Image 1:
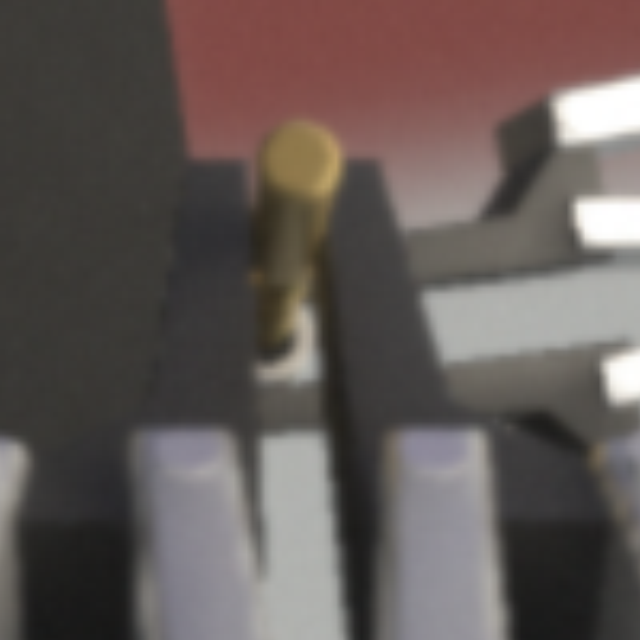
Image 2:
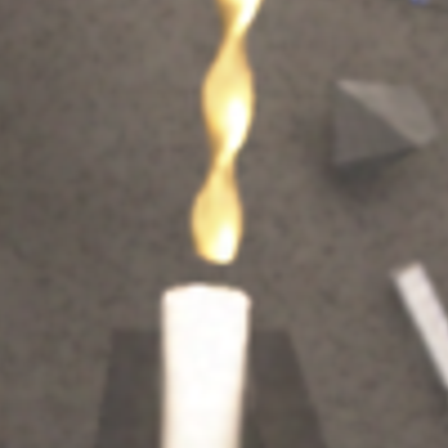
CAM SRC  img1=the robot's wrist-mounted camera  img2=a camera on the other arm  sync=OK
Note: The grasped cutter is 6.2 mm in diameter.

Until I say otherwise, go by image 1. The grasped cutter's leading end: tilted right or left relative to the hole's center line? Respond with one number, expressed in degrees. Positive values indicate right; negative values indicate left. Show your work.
Leading end at (267, 327)
50 mm back along its center line: (282, 244)
If it were straight, that would be at (284, 268)
The difference has a component of 1.7 px left
At about 10.74 px/mm, that's 1.7 / 10.74 = 0.2 mm
Its tail end leans asin(0.2 / 50) = 0° that way
Answer: 0

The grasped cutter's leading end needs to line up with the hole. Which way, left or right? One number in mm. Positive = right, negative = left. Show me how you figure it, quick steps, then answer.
Leading end at (267, 327), hole at (267, 336)
Gap along the axis ≈ 5.3 mm
Pushed straight in, it lands at (266, 331)
Its miss has a component of 1.9 px left
Scale that way ≈ 7.97 px/mm
Offset = 1.9 / 7.97 = 0.2 mm
Answer: 0.2

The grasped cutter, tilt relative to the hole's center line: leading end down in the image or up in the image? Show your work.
Leading end at (267, 327)
50 mm back along its center line: (282, 244)
If it were straight, that would be at (284, 268)
The difference has a component of 23.7 px up in the image
At about 10.52 px/mm, that's 23.7 / 10.52 = 2.3 mm
Its tail end leans asin(2.3 / 50) = 3° that way, so its leading end points down in the image
Answer: down
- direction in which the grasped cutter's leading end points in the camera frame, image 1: [0.00, 0.24, 0.97]
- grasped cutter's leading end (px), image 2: (212, 255)
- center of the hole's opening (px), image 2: (206, 295)
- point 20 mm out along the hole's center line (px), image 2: (213, 141)
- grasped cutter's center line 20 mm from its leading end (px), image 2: (227, 99)
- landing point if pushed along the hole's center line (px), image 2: (211, 295)

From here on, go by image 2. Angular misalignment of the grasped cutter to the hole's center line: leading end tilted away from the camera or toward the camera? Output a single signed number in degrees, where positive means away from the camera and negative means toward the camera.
0

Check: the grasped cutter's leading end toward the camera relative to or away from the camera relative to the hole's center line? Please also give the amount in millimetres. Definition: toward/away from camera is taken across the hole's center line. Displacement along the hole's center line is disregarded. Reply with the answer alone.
0.2 mm away
